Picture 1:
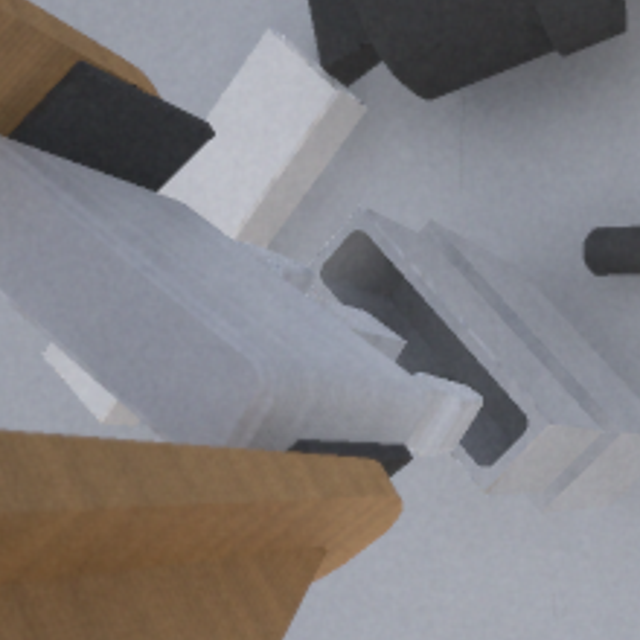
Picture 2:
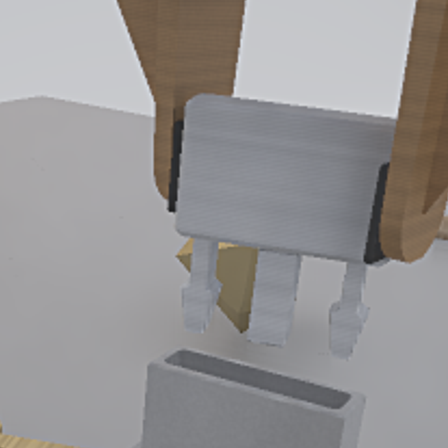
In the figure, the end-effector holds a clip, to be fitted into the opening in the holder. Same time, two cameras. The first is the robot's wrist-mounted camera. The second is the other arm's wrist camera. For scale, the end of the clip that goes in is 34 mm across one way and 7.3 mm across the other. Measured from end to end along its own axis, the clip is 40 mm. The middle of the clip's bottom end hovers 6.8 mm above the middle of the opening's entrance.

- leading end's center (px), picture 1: (372, 353)
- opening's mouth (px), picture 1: (419, 345)
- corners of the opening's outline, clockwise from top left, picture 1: (358, 224), (533, 423), (484, 473), (315, 273)
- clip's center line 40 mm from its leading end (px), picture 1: (83, 291)
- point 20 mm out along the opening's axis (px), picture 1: (323, 319)
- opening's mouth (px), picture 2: (256, 377)
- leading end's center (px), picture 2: (268, 339)
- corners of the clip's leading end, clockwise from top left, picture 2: (193, 319), (353, 347), (349, 360), (183, 331)
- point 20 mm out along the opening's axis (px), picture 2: (270, 273)
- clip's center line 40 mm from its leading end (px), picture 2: (300, 111)
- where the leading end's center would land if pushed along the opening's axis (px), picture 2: (264, 373)
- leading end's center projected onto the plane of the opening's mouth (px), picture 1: (402, 360)
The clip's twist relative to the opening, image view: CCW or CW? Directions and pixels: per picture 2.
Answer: CCW
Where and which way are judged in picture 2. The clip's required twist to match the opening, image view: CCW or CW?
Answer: CW
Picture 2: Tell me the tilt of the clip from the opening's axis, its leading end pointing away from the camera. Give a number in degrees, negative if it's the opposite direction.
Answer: -0.6
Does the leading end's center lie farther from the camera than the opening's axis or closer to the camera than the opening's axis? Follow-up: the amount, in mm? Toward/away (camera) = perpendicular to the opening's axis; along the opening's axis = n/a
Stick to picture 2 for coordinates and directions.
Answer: farther, 2.7 mm
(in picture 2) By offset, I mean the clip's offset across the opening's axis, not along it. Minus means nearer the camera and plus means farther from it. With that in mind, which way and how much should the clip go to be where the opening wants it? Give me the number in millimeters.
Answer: -2.7 mm
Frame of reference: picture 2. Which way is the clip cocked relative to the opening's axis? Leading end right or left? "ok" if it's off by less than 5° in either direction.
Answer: ok
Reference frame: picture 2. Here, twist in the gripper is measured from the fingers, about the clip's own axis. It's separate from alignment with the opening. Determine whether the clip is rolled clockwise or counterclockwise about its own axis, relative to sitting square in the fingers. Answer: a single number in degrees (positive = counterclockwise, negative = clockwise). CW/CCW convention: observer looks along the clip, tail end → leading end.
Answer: 20.2
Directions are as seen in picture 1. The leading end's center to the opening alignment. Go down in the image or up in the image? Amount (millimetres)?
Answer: up, 2.3 mm
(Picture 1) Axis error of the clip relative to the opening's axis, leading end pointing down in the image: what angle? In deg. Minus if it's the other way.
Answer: -0.5
